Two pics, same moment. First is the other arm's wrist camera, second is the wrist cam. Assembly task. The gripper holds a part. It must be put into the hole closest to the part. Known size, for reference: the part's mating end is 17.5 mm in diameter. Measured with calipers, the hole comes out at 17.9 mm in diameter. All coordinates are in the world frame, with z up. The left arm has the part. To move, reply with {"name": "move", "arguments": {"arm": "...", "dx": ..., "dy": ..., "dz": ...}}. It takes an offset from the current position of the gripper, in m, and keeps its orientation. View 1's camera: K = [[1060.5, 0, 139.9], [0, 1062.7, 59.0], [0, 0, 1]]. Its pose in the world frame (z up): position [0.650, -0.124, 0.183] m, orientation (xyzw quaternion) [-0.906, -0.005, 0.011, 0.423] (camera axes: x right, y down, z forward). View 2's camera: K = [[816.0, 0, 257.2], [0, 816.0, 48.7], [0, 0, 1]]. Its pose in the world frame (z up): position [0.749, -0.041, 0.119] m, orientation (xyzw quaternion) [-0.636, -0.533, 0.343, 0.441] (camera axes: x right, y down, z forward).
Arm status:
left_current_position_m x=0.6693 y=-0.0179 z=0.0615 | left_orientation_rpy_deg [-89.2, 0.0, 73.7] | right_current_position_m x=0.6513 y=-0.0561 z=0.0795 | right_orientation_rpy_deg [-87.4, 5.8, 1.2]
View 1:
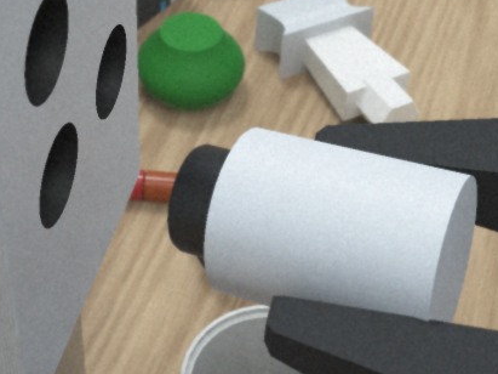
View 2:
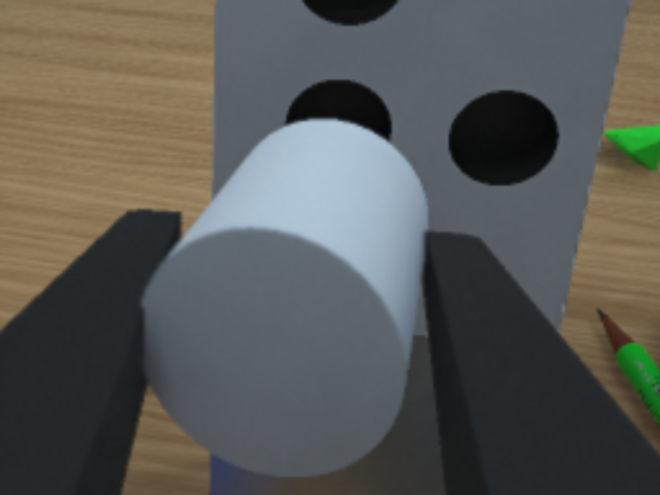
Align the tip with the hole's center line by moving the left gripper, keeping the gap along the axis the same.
{"name": "move", "arguments": {"arm": "left", "dx": 0.0000, "dy": 0.0001, "dz": -0.0020}}

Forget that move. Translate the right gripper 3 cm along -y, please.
{"name": "move", "arguments": {"arm": "right", "dx": 0.0000, "dy": -0.0300, "dz": 0.0000}}

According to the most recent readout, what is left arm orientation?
[-89.2, 0.0, 73.7]
